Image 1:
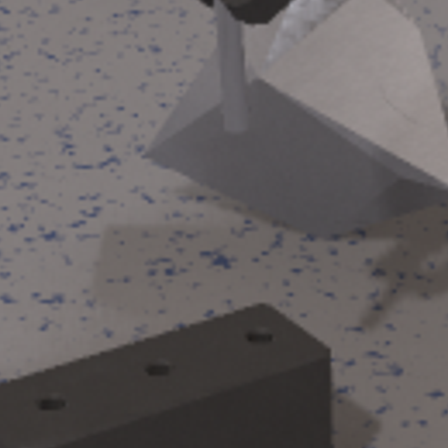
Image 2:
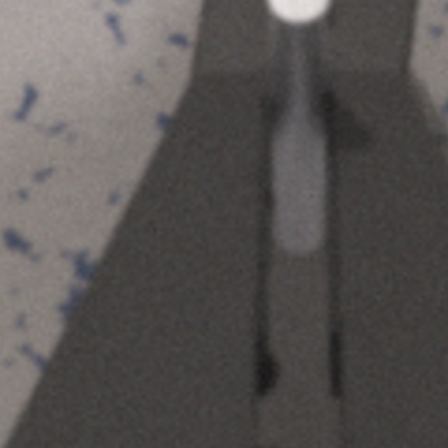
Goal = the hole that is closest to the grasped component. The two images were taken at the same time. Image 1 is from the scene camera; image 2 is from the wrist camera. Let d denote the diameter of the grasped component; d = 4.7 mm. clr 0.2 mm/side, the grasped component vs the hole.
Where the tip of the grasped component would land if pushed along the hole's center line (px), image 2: (292, 372)
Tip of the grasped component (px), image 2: (298, 231)
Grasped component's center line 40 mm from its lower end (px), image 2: (298, 29)
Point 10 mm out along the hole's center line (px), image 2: (254, 342)
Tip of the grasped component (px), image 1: (237, 126)
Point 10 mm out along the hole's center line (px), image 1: (258, 290)
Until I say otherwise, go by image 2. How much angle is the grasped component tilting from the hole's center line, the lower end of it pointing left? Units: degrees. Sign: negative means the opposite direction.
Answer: -1
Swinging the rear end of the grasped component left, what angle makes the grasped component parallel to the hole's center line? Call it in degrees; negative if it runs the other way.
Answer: -1
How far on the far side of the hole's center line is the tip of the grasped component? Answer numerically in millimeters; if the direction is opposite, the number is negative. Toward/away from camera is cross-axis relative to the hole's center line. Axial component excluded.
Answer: 0.1
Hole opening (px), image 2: (254, 371)
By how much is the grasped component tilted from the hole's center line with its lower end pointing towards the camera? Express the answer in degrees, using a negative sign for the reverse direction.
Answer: 3
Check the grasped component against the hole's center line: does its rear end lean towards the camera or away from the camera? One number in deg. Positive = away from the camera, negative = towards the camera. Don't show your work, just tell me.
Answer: 3
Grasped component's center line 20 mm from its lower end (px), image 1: (229, 25)
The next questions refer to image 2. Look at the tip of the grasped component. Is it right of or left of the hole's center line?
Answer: Right
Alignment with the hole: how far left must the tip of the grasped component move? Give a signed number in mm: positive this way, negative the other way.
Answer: 4.2
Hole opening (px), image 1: (260, 336)
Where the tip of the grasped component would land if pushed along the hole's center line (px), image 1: (246, 328)
